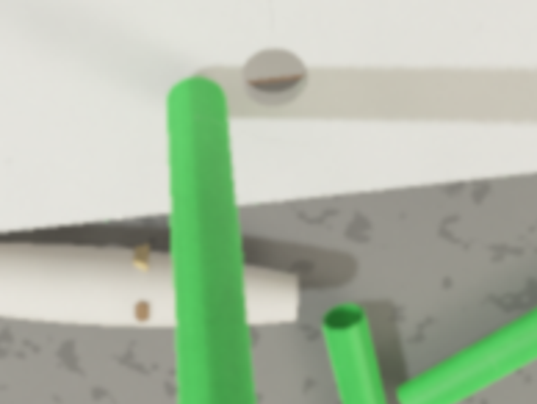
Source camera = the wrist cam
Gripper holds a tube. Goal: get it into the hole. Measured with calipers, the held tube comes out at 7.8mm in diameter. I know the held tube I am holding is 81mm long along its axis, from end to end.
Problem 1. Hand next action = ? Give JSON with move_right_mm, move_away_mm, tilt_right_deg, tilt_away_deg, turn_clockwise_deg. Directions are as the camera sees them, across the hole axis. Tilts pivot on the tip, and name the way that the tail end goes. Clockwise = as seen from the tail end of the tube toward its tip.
{"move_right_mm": 9.8, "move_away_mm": -2.3, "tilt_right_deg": -4, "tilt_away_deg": -1, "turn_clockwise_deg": 0}
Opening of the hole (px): [274, 77]
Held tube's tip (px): [196, 102]
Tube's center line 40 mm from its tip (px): [212, 330]
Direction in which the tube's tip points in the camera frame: [-0.06, -0.78, 0.62]
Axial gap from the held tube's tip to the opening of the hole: 2.2 mm
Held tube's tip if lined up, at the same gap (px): [274, 88]
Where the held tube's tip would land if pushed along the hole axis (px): [196, 92]
